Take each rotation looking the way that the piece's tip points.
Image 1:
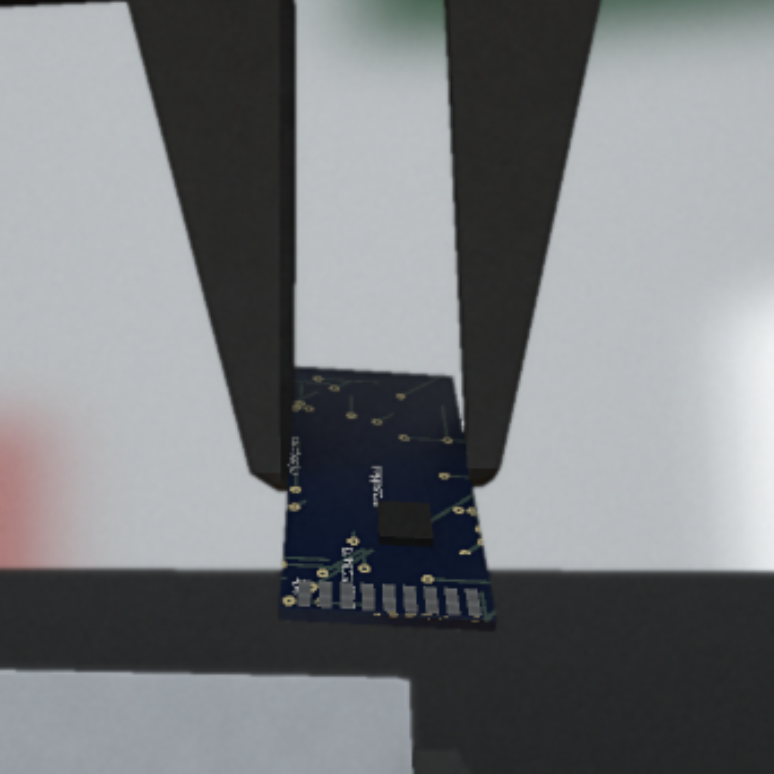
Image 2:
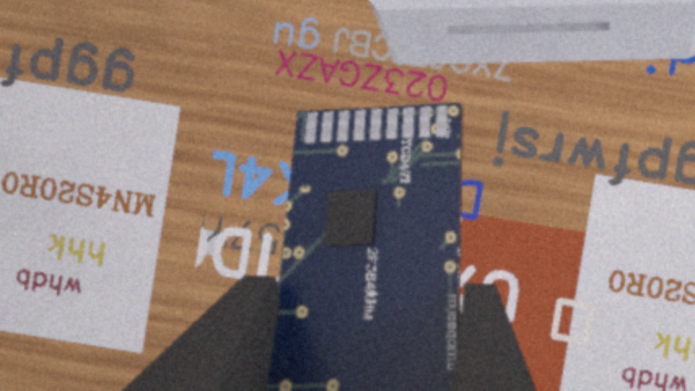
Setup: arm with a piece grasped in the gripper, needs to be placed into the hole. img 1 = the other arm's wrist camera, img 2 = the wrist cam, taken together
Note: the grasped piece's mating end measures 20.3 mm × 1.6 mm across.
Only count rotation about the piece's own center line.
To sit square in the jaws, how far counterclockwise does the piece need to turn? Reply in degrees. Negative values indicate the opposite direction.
-8
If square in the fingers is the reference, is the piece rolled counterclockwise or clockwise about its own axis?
Counterclockwise
